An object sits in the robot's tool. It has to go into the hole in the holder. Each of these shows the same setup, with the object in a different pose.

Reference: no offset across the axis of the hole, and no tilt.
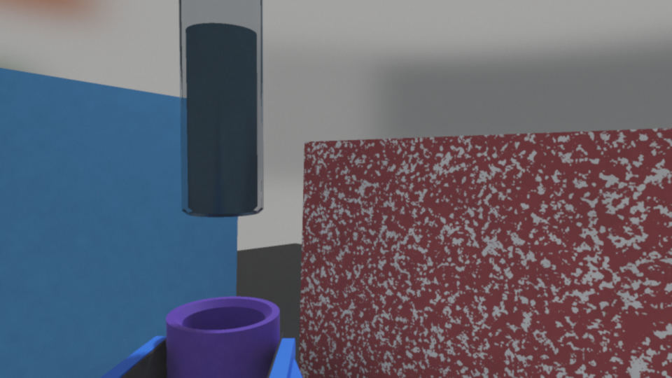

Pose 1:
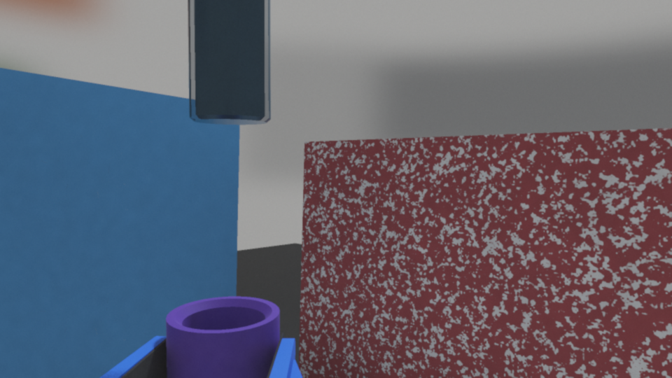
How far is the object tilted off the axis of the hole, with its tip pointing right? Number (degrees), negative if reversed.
0
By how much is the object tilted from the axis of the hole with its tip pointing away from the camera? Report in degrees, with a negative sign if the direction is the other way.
0
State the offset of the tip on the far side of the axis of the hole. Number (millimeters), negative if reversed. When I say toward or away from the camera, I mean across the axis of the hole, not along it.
1.2
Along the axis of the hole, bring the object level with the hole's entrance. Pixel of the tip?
[232, 310]

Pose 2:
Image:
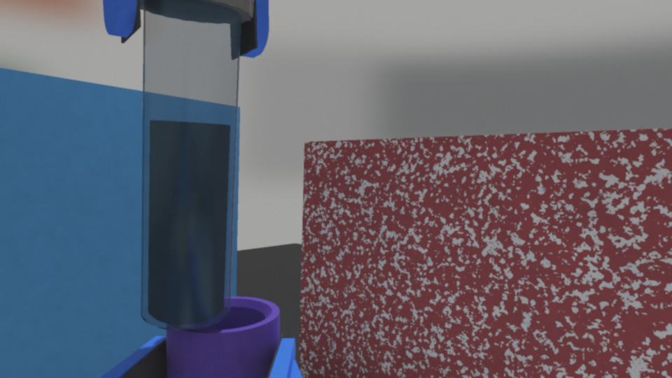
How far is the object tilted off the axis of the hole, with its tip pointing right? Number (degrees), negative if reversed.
-2
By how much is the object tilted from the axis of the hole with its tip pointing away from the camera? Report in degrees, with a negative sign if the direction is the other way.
5
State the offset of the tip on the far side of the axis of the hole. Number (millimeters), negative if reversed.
-8.1
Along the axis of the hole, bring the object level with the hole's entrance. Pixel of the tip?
[186, 325]

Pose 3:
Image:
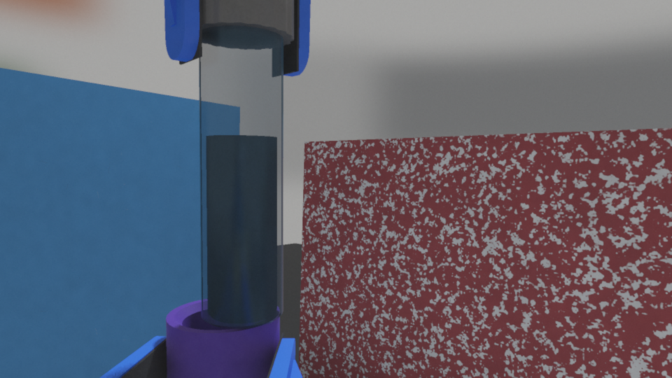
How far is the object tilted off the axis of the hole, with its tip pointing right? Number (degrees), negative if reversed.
0
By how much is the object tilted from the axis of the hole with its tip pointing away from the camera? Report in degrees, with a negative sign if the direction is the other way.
0
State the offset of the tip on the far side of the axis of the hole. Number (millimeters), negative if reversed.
-4.2
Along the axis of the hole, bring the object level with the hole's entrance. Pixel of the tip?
[242, 316]

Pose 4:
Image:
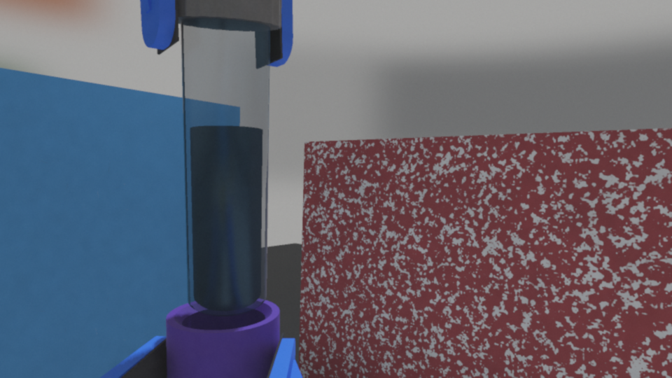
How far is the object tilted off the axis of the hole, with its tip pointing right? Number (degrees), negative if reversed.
0
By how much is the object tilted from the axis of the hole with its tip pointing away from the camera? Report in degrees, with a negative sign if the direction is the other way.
9
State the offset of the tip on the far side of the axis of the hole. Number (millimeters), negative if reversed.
2.8
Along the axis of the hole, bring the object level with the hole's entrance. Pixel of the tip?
[227, 309]

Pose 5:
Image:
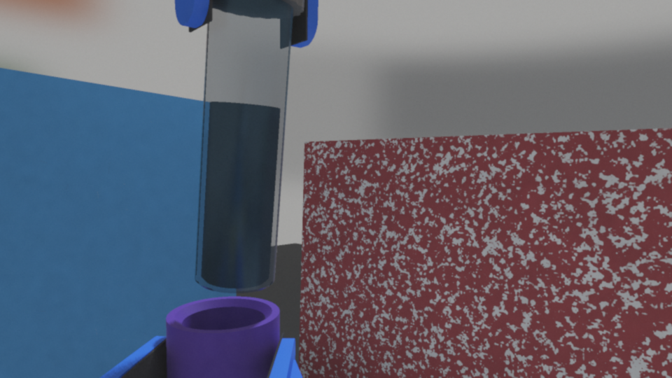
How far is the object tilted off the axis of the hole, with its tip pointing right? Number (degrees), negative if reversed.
-4
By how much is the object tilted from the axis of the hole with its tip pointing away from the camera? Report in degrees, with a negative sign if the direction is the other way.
4
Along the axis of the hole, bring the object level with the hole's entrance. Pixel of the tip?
[235, 312]

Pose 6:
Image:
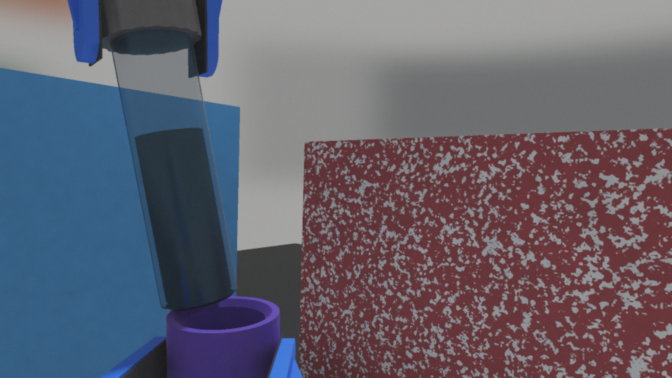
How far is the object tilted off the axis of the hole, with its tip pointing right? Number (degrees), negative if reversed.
9
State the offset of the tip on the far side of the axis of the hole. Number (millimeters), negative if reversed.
7.9
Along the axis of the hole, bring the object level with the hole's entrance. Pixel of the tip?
[200, 306]

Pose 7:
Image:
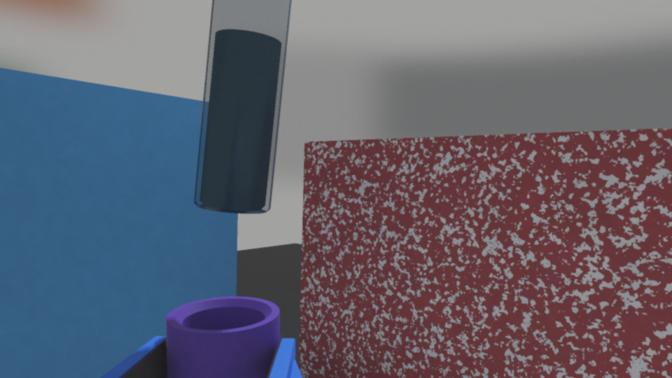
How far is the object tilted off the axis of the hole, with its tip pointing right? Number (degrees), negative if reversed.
-6
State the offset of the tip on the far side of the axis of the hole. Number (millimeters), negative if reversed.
6.3
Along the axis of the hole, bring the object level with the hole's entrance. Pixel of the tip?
[233, 305]
